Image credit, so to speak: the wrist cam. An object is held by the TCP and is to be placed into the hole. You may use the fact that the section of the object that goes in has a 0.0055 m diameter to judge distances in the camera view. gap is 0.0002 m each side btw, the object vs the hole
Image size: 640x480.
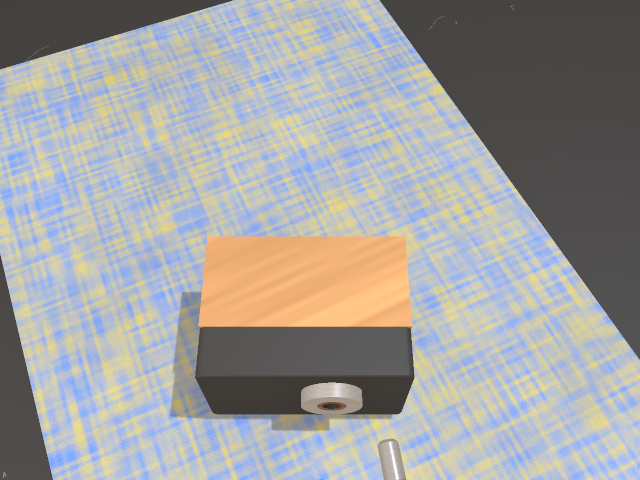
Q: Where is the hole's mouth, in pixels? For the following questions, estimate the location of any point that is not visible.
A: [331, 406]

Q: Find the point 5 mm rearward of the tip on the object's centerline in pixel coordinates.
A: [391, 460]

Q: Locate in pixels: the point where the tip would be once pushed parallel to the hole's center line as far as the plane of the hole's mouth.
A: [384, 380]

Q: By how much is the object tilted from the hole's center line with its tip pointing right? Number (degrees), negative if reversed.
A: -8.7

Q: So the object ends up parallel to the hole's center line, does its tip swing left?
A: no

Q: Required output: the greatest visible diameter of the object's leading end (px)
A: 15 px

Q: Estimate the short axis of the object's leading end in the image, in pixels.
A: 3 px

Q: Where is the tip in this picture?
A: [387, 440]

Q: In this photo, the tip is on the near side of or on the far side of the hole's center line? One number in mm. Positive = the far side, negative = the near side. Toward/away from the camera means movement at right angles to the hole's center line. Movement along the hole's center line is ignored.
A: -24

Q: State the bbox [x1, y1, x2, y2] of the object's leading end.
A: [379, 438, 394, 442]

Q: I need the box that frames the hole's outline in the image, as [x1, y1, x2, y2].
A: [322, 403, 341, 408]

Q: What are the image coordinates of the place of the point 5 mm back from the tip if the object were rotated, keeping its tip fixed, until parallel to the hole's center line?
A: [388, 460]

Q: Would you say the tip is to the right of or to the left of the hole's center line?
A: right

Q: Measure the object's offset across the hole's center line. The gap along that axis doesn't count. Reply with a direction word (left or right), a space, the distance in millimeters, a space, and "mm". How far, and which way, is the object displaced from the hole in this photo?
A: right 15 mm
